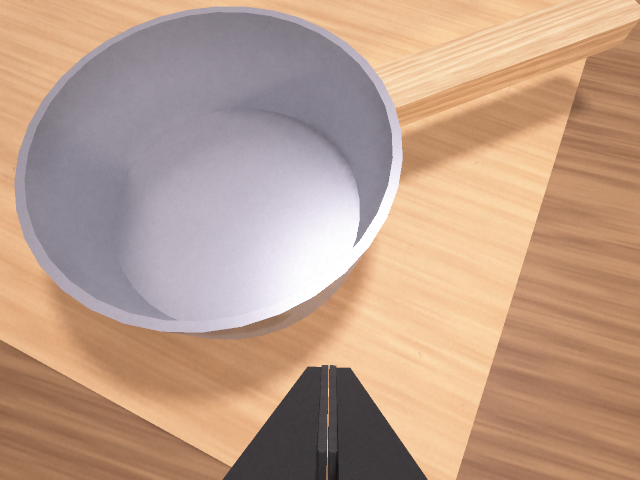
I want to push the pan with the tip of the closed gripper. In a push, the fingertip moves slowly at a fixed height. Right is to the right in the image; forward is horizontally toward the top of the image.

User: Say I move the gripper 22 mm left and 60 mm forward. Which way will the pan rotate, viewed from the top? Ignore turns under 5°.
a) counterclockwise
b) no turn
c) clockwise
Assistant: b

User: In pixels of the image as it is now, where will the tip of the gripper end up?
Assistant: (267, 205)
